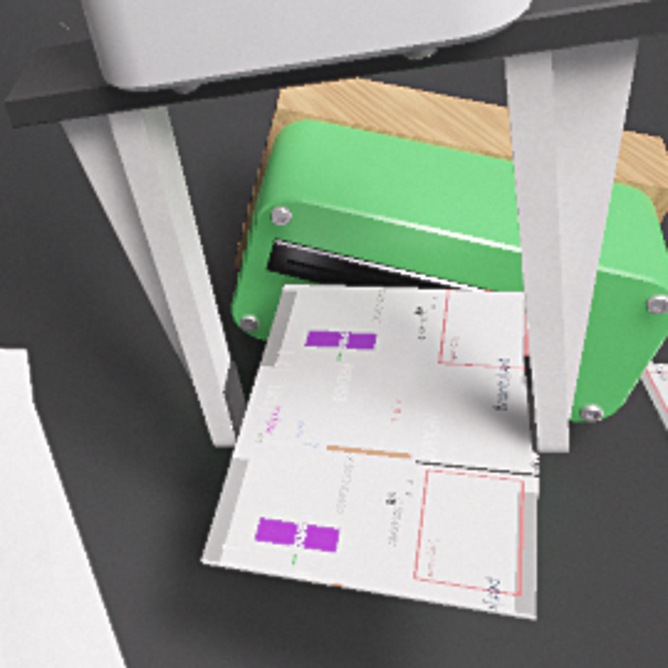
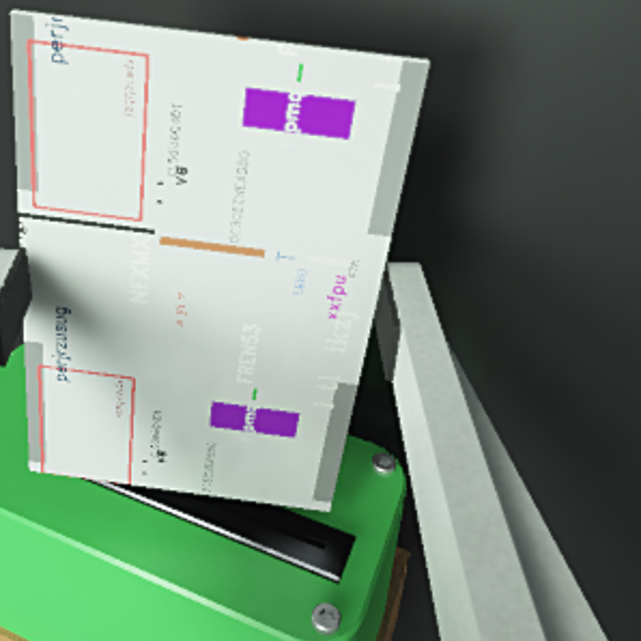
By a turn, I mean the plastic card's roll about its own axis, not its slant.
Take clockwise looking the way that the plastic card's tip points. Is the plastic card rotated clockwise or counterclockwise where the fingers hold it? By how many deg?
clockwise, 4°
